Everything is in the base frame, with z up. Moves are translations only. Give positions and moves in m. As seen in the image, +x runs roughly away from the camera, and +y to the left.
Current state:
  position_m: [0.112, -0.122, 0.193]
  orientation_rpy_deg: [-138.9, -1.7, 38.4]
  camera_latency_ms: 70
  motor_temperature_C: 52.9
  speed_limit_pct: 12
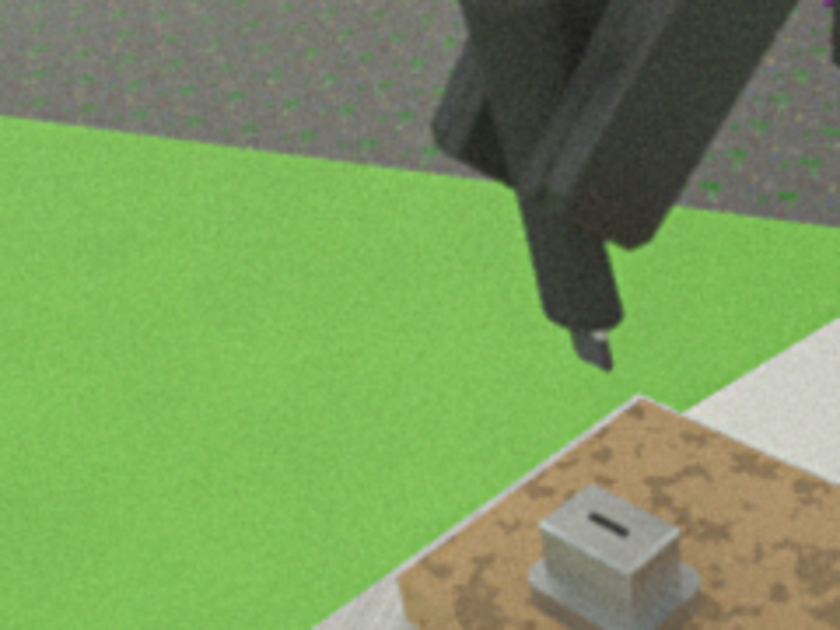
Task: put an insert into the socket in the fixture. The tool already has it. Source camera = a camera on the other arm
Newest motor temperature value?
52.9 C
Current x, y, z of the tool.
[0.112, -0.122, 0.193]
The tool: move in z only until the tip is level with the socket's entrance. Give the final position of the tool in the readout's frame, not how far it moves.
[0.112, -0.122, 0.175]
